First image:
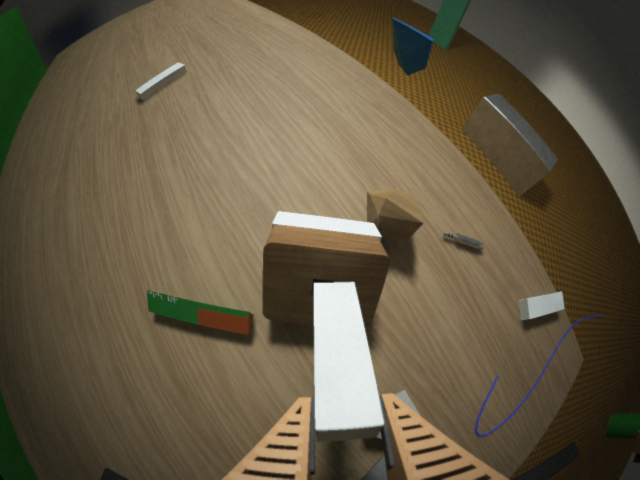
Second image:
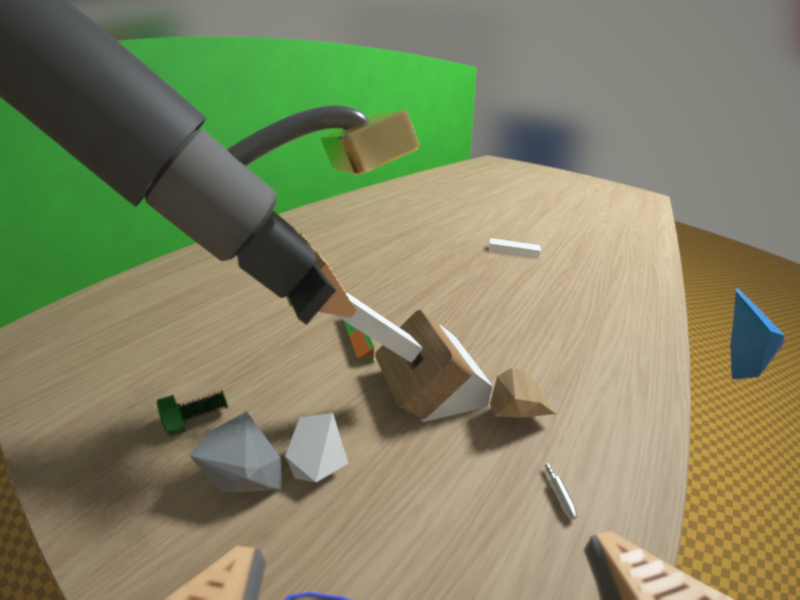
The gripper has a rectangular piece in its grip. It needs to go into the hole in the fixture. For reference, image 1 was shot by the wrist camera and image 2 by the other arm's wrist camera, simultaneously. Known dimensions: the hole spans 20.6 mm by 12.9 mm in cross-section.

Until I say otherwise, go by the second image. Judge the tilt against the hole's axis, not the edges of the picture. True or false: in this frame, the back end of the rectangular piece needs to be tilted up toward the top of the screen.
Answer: True

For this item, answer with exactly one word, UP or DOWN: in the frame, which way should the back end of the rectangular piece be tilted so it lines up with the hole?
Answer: UP

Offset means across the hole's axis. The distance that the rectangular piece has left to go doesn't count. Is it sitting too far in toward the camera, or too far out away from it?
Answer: Too far in toward the camera

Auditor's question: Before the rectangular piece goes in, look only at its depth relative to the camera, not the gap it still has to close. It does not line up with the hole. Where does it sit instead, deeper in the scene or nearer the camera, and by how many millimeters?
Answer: Nearer the camera, 2 mm

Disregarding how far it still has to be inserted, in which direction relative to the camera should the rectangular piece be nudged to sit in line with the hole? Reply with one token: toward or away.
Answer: away

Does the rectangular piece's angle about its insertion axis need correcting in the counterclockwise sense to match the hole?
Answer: No.

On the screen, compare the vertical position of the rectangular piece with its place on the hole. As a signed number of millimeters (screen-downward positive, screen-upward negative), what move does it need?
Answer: +4 mm

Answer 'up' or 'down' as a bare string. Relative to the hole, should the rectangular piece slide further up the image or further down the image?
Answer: down

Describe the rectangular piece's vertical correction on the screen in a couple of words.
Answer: Move it down
